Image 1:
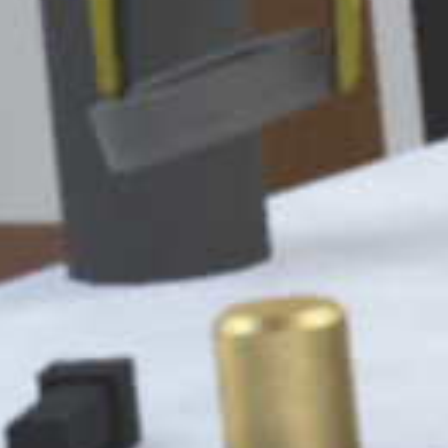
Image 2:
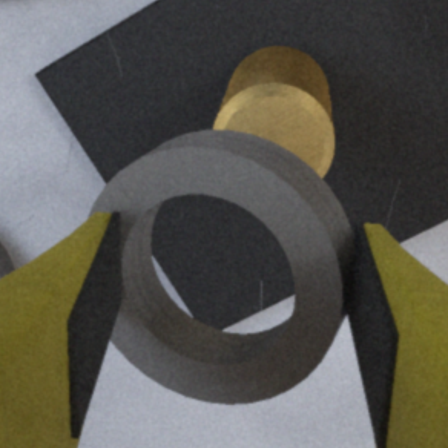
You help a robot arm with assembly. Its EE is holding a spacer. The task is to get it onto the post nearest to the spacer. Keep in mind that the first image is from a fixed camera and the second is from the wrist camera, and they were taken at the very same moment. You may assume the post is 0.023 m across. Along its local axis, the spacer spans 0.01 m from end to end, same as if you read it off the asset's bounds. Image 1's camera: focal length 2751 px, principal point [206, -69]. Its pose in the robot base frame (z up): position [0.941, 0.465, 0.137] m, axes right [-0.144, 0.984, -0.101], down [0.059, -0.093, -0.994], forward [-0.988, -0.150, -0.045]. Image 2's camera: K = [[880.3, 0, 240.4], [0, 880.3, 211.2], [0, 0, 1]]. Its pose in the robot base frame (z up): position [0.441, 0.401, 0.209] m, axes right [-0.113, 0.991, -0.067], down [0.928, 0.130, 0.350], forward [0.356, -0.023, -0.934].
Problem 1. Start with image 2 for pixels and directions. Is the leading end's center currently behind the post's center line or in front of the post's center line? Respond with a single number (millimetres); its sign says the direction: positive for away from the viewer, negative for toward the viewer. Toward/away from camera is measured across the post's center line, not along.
+9.0

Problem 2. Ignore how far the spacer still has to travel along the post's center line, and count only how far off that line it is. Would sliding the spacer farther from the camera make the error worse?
Yes

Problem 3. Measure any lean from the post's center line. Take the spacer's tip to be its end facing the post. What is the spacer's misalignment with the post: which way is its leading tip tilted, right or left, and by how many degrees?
Right, 15 degrees
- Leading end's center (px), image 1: [225, 127]
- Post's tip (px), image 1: [278, 306]
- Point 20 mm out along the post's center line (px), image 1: [266, 188]
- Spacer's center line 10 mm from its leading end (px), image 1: [204, 70]
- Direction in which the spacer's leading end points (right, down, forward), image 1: [0.35, 0.94, 0.02]
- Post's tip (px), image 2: [272, 146]
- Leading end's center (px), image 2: [229, 255]
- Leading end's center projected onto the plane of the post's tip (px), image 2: [243, 188]
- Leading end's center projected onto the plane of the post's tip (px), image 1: [244, 318]

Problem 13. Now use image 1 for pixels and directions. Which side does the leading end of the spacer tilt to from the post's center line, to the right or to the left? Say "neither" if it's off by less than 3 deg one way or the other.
Right

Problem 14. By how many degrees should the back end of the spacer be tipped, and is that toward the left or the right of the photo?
15°, toward the right.

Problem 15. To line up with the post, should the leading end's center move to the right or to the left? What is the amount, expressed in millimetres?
5.7 mm right
